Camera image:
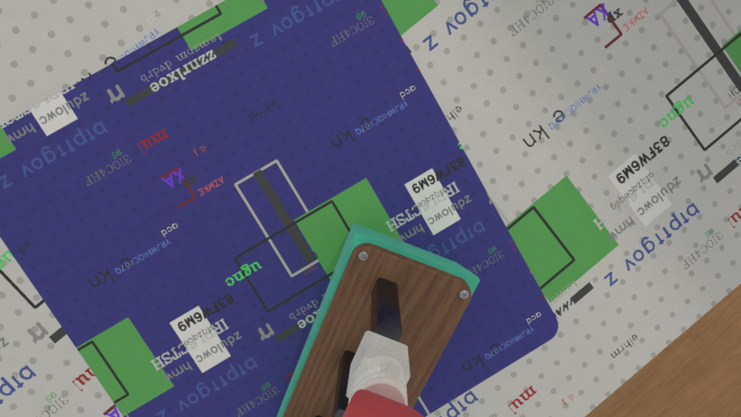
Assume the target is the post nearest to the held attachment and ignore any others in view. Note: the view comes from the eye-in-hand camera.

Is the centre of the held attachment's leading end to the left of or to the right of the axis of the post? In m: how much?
0.0031 m left
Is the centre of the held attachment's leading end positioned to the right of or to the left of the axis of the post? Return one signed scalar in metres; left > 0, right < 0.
0.0031
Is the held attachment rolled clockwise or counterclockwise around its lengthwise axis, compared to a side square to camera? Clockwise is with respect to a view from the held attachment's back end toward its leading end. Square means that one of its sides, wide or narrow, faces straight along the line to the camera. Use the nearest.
clockwise
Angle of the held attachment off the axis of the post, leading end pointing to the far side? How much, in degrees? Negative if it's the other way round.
3.0
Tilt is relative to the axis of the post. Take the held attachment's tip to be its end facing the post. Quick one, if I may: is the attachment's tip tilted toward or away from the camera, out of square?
Away
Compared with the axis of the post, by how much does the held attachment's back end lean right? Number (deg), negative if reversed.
-1.4
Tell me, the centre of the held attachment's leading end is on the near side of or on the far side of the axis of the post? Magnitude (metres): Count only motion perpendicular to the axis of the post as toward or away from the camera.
0.0014 m to the near side
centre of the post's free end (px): [386, 337]
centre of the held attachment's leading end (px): [378, 356]
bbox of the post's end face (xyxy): [368, 321, 403, 352]
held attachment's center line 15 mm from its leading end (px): [378, 381]
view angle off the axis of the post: 34.4°
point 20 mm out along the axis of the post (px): [387, 368]
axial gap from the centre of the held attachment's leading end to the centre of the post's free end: 0.0143 m
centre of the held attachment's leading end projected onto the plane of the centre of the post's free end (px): [378, 334]
